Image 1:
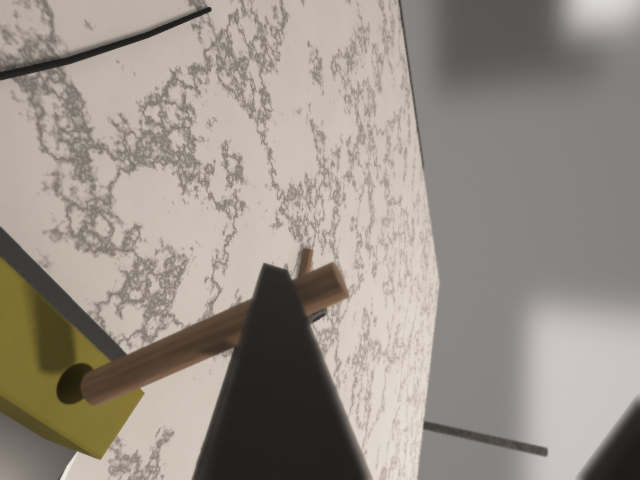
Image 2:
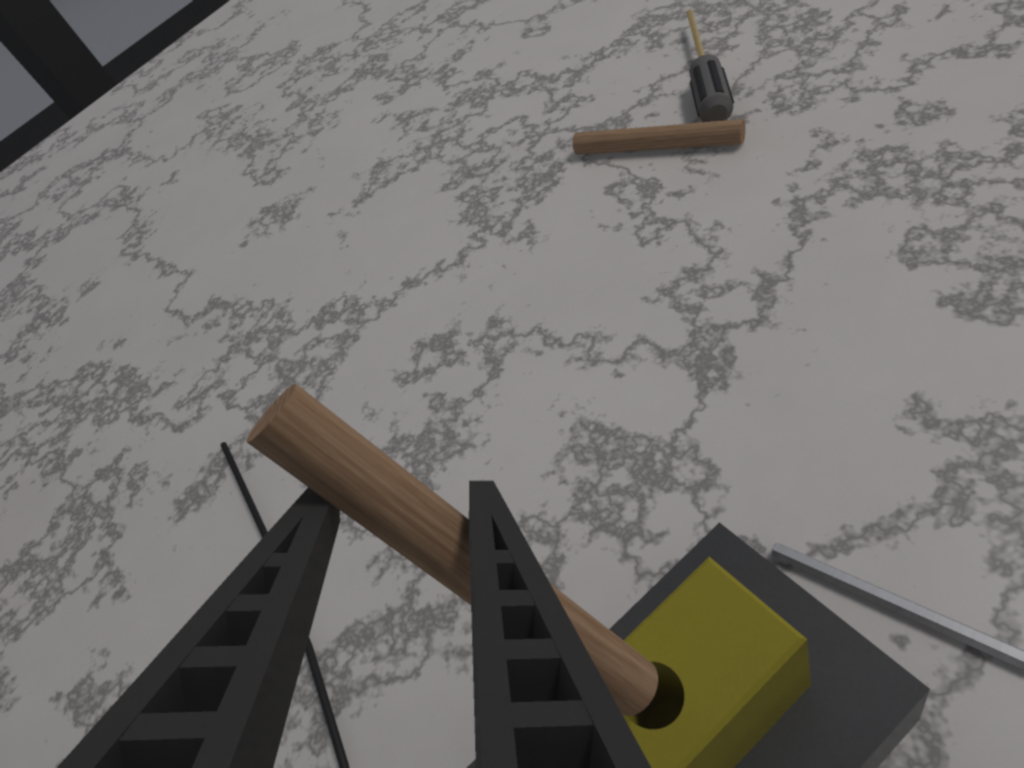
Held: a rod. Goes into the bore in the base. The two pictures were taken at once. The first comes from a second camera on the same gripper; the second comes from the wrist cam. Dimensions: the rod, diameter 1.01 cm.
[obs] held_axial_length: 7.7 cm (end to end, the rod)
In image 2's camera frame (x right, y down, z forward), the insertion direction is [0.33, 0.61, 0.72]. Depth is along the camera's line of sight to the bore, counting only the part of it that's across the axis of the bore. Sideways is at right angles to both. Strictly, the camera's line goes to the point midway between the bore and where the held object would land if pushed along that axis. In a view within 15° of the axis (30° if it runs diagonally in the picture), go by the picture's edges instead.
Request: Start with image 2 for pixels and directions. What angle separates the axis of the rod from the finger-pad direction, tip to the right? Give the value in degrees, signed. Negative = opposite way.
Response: 46
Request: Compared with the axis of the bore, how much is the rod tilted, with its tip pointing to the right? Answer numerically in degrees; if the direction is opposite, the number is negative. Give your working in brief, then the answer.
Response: Tip at (634, 686)
50 mm back along its center line: (421, 525)
If it were straight, that would be at (550, 565)
The difference has a component of 151.1 px to the left
At about 7.0 px/mm, that's 151.1 / 7.0 = 21.6 mm
Its rear end leans asin(21.6 / 50) = 26° that way, so its tip points to the right
Answer: 26
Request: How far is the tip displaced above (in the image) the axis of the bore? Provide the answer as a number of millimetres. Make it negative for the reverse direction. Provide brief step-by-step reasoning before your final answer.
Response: Tip at (634, 686), bore at (651, 694)
Gap along the axis ≈ 10.3 mm
Pushed straight in, it lands at (645, 703)
Its miss has a component of 8.2 px toward the bottom of the picture
Scale that way ≈ 5.76 px/mm
Offset = 8.2 / 5.76 = 1.4 mm
Answer: -1.4
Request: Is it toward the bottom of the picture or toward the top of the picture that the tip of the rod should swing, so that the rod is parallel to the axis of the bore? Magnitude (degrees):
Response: 15° up
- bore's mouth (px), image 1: (76, 383)
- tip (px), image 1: (95, 388)
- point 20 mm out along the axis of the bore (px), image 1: (124, 396)
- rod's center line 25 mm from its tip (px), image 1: (169, 355)
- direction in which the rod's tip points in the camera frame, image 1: [-0.90, 0.41, 0.15]
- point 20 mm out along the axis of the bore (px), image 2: (628, 659)
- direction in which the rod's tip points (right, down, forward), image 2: [0.69, 0.63, 0.35]
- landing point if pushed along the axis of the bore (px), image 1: (71, 381)
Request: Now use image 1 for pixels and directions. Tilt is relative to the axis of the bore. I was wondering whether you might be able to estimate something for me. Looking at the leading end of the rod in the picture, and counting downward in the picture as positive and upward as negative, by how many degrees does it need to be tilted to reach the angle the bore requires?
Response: -30°
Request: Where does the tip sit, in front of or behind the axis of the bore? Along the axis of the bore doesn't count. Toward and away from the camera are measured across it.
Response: in front
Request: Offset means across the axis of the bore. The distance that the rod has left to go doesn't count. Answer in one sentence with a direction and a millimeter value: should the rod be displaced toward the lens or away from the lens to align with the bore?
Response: It should be displaced 1.9 mm away from the lens.
